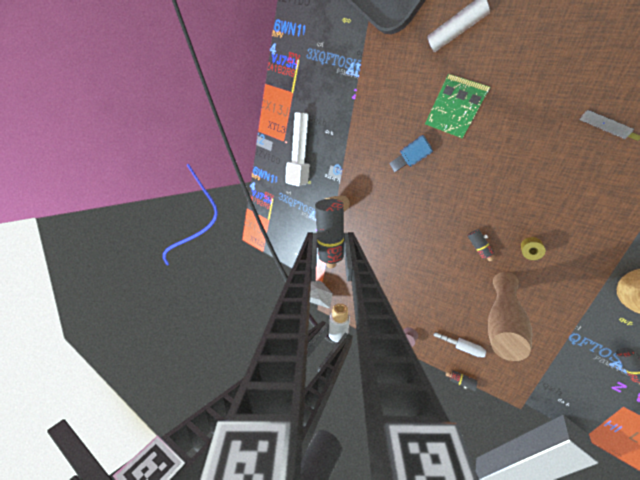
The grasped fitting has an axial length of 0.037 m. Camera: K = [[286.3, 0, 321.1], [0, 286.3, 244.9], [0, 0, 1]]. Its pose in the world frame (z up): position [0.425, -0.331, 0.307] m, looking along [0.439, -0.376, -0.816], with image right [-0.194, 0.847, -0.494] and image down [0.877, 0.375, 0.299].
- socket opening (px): [340, 308]
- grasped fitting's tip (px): [331, 265]
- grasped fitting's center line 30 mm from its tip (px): [329, 217]
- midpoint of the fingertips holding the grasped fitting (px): [330, 238]
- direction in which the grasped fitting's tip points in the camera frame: [0.05, 0.83, 0.56]
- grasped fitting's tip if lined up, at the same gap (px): [343, 272]
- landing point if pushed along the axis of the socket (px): [329, 301]
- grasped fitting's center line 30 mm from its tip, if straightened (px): [333, 217]
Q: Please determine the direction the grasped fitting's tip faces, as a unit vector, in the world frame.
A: [0.96, 0.14, -0.23]
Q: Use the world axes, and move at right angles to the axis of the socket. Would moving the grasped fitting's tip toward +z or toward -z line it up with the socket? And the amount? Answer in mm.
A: +z, 1.7 mm
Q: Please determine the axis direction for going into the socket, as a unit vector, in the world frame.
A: [0.98, 0.09, -0.20]
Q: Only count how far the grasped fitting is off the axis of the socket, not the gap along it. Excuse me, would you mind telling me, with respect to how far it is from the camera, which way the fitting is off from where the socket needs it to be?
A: Too far from the camera
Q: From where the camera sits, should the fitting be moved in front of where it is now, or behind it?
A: in front
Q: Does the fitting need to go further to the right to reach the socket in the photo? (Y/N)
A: Y
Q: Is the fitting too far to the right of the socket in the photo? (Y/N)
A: N
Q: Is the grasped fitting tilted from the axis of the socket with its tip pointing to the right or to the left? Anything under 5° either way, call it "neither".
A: neither
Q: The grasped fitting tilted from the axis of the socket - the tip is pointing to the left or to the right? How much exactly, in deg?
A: right, 4°
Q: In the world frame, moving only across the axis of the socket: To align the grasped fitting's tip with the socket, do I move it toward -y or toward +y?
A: +y
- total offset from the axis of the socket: 8.4 mm
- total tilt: 4°
